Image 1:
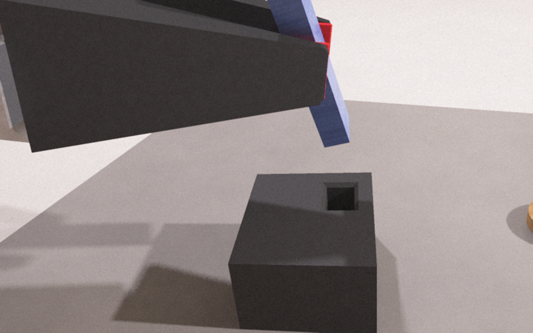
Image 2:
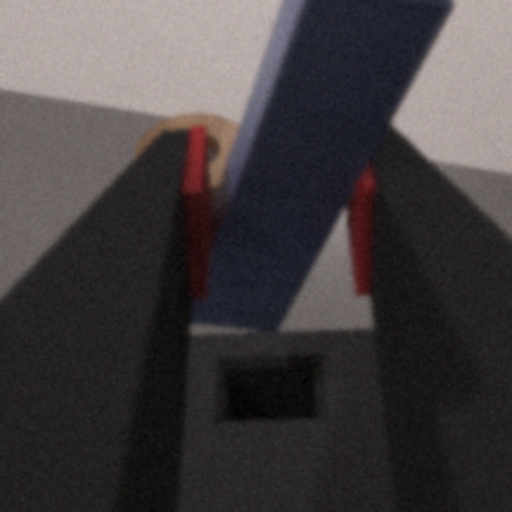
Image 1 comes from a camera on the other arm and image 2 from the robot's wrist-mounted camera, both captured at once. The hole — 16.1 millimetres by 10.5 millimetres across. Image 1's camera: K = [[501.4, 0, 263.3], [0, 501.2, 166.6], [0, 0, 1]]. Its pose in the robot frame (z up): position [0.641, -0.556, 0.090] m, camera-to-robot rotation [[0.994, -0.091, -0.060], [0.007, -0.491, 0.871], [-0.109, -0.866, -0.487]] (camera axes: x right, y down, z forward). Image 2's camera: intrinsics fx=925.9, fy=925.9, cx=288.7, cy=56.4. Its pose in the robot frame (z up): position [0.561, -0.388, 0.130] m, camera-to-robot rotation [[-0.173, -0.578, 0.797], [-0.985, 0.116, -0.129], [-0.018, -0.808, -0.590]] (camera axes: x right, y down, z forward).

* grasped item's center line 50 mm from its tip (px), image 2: x=312, y=119
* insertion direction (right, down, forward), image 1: [0.11, 0.87, 0.49]
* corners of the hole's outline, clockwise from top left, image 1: x=326, y=184, x=354, y=184, x=354, y=208, x=324, y=208
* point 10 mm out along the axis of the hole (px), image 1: x=338, y=172
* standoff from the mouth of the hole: 23.1 mm

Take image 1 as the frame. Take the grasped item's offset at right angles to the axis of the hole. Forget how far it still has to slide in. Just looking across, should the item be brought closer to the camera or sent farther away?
closer

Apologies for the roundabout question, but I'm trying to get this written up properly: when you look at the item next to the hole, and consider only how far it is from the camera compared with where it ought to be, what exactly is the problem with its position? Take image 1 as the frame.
It's too far from the camera
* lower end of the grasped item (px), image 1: x=337, y=133
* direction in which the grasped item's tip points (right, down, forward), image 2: [-0.24, 0.64, 0.73]
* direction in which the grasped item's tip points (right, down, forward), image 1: [0.35, 0.69, 0.63]
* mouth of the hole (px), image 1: x=339, y=195
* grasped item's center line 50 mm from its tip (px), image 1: x=293, y=9
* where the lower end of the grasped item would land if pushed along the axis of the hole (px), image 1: x=339, y=187
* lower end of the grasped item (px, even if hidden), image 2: x=231, y=304
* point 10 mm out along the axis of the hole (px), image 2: x=268, y=353

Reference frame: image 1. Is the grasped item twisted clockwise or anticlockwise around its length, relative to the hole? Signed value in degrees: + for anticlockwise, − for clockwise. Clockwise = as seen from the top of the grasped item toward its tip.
0

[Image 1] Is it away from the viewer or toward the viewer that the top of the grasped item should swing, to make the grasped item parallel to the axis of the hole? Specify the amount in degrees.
away, 14 deg

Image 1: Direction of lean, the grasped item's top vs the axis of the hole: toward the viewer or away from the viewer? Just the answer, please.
toward

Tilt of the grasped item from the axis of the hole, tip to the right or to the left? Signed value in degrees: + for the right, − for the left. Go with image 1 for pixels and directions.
13
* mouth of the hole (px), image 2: x=270, y=388
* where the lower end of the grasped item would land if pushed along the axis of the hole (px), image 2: x=239, y=390
